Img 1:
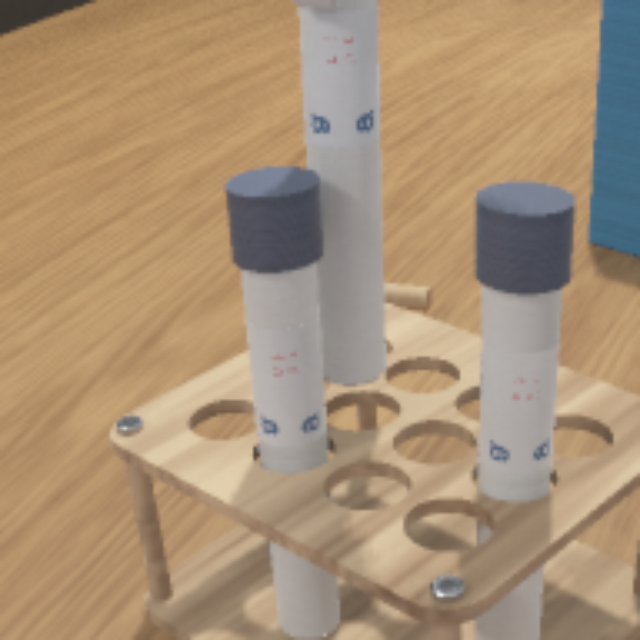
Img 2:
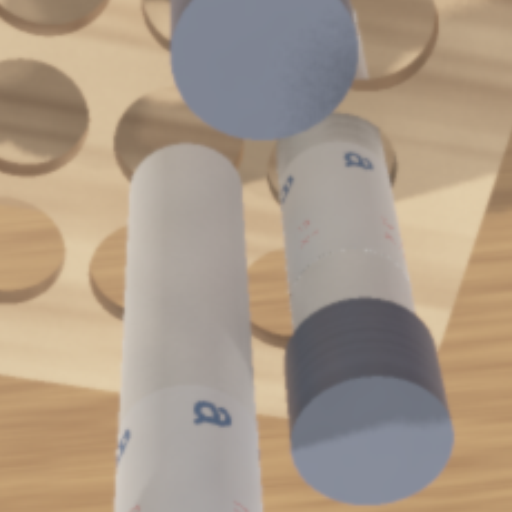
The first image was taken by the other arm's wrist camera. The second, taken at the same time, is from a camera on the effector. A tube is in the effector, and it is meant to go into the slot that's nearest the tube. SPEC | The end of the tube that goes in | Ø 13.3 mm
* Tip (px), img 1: (352, 371)
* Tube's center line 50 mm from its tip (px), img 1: (342, 128)
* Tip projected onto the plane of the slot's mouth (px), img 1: (354, 410)
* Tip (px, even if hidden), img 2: (186, 189)
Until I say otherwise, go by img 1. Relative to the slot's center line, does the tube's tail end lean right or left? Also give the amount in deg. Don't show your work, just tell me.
0°
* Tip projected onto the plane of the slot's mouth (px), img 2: (185, 152)
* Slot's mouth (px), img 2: (179, 145)
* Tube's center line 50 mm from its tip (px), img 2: (188, 451)
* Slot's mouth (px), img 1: (361, 410)
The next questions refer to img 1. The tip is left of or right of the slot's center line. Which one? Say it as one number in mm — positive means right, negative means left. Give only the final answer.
-1.3
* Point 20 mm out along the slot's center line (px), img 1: (357, 321)
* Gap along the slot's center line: 9.1 mm
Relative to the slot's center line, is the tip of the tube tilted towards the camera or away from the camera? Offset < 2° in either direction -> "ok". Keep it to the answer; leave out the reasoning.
ok
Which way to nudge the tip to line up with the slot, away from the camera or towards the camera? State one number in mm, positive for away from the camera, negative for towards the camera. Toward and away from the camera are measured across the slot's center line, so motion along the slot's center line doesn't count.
0.1
